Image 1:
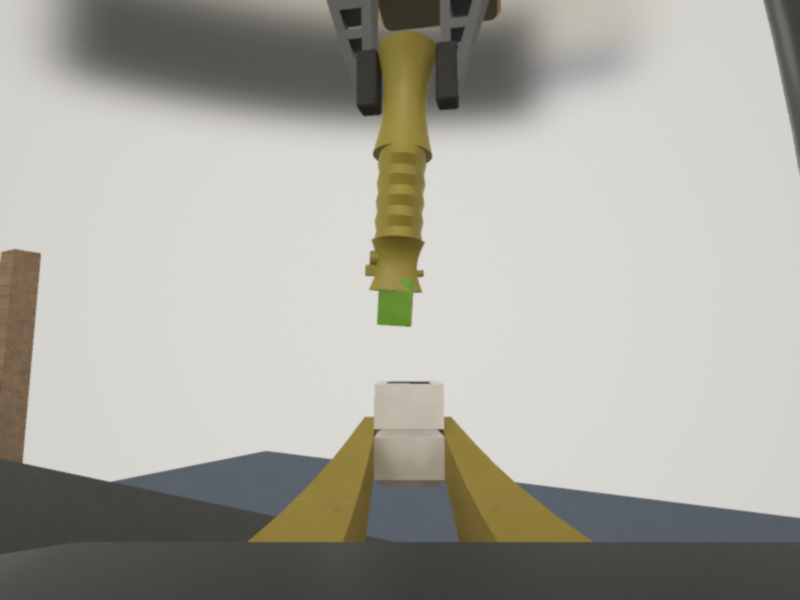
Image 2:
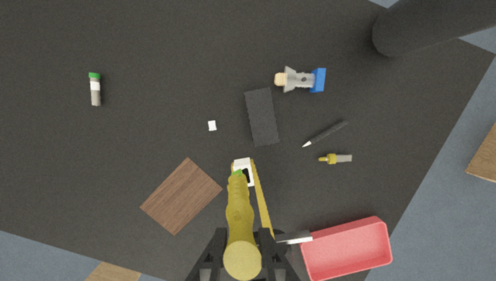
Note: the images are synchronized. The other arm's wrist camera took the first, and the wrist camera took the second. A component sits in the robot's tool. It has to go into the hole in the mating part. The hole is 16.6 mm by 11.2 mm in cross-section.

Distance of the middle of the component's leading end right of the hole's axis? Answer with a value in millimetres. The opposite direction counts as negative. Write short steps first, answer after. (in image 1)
Tip at (393, 325), hole at (408, 382)
Gap along the axis ≈ 15.4 mm
Pushed straight in, it lands at (393, 381)
Its miss has a component of 14.8 px left
Scale that way ≈ 3.74 px/mm
Offset = 14.8 / 3.74 = 4.0 mm
Answer: -4.0
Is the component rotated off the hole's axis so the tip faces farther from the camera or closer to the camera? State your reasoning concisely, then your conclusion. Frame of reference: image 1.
Tip at (393, 325)
50 mm back along its center line: (403, 146)
If it were straight, that would be at (393, 152)
The difference has a component of 7.2 px closer to the camera
At about 1.43 px/mm, that's 7.2 / 1.43 = 5.0 mm
Its rear end leans asin(5.0 / 50) = 6° that way, so its tip points farther from the camera
Answer: Farther
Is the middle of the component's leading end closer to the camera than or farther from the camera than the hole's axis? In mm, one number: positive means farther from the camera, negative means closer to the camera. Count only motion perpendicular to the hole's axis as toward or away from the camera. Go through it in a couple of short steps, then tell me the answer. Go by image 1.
Image 1: tip at (393, 325), hole at (408, 382)
Image 2: tip at (237, 176), hole at (243, 176)
Let g be the gap along the axis, d the offset away from image 1's camera, and s the offset to the right in image 1
s ≈ -4.0 mm
In image 1 it looks 15.7 mm out along the axis: 1.0 g + 0.04 d = 15.7
In image 2 it looks 0.3 mm out along the axis: 0.39 g - 0.9 d - 0.18 s = 0.3
Solving: g = 15.4 mm, d = 7.1 mm
Answer: 7.1
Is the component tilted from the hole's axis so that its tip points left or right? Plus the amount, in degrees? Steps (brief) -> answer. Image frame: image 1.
Tip at (393, 325)
50 mm back along its center line: (403, 146)
If it were straight, that would be at (393, 152)
The difference has a component of 9.2 px right
At about 3.52 px/mm, that's 9.2 / 3.52 = 2.6 mm
Its rear end leans asin(2.6 / 50) = 3° that way, so its tip points left
Answer: Left, 3°
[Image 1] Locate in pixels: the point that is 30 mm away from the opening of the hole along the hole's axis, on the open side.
(408, 269)
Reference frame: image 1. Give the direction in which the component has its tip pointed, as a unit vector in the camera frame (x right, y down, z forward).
[-0.05, 1.00, -0.02]
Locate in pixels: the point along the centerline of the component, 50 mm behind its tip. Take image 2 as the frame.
(240, 217)
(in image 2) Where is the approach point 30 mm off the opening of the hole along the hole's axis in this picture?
(243, 191)
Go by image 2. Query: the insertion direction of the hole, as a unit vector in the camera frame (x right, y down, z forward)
[0.01, -0.18, 0.98]
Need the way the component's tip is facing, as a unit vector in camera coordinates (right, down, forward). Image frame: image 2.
[-0.06, -0.26, 0.96]
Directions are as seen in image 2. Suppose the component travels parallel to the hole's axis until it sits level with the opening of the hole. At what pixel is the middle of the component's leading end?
(238, 170)
